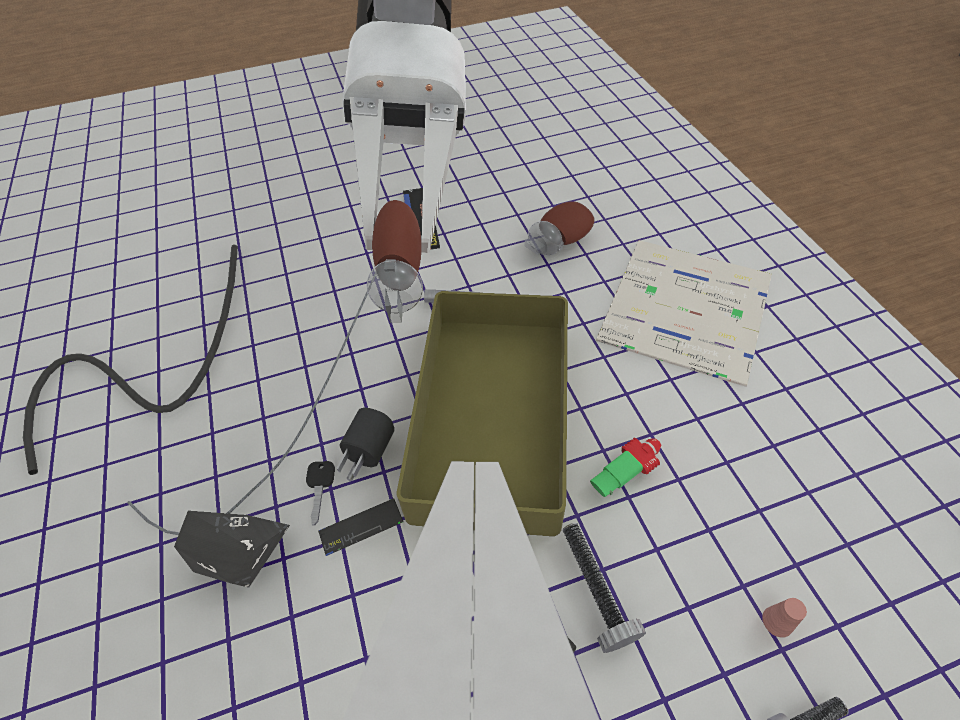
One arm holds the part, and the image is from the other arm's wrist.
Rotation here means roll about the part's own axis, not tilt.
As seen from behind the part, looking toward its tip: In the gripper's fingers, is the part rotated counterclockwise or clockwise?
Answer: Clockwise
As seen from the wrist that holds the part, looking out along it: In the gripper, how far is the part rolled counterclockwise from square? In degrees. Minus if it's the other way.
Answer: -8.0
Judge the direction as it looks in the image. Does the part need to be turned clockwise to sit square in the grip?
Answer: Yes
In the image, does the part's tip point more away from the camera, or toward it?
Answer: Toward
